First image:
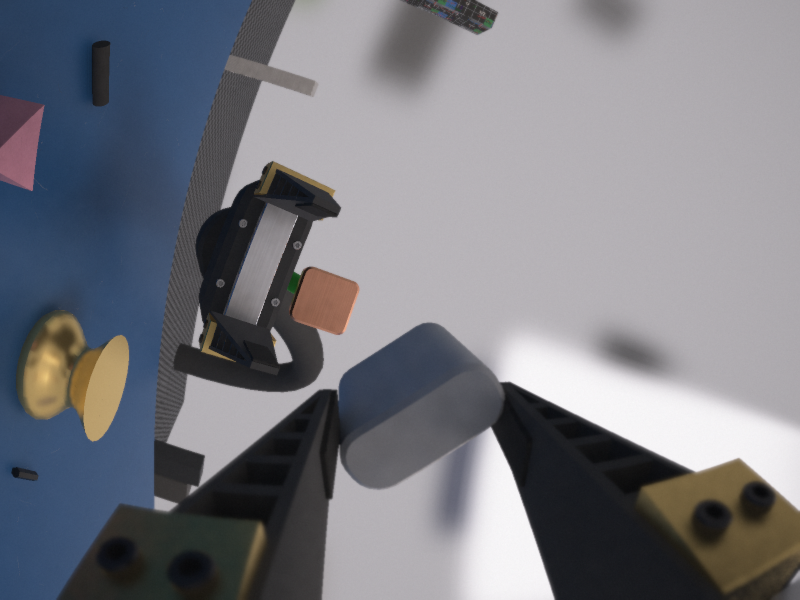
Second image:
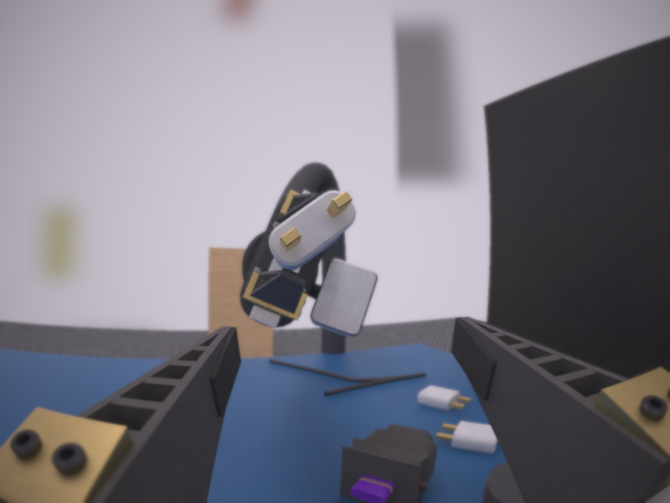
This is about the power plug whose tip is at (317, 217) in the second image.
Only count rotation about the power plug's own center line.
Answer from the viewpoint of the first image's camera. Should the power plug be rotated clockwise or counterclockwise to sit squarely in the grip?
Clockwise
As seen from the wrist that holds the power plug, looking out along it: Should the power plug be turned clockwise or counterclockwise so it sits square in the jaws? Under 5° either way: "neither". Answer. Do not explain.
Clockwise
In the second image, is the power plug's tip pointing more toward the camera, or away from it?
Toward
